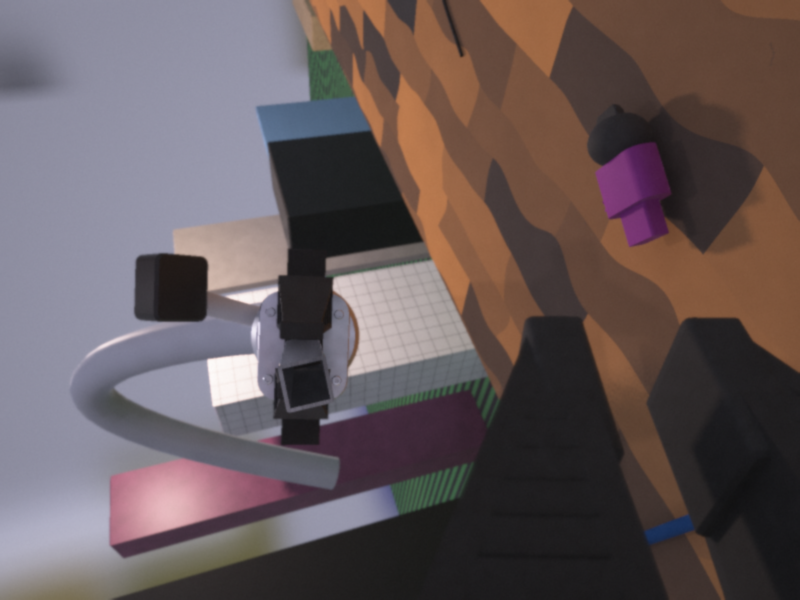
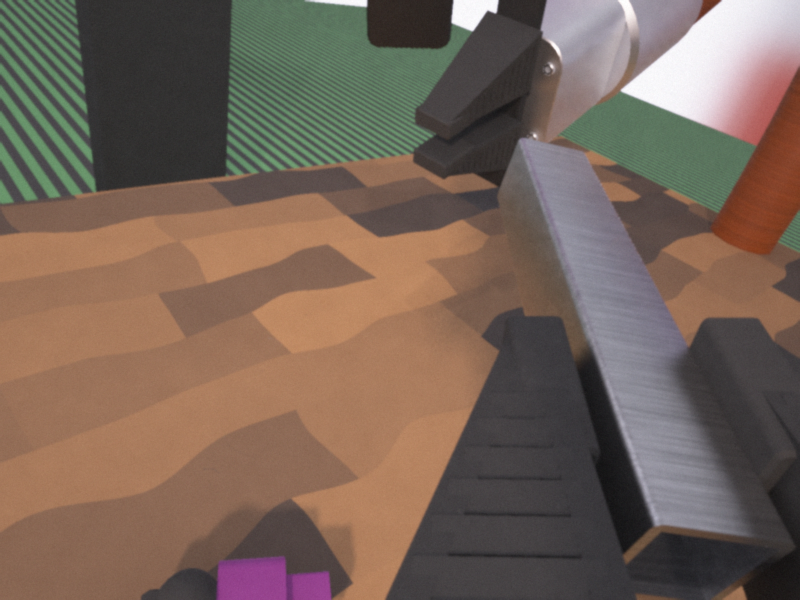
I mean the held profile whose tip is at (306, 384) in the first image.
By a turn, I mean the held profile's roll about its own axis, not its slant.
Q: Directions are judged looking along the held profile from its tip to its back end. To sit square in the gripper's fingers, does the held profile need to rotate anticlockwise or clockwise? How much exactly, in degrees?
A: 14 degrees clockwise

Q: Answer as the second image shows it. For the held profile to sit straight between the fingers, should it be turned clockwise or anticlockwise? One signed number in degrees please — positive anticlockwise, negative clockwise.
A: 14

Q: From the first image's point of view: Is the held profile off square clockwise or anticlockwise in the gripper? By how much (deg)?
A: 14 degrees anticlockwise
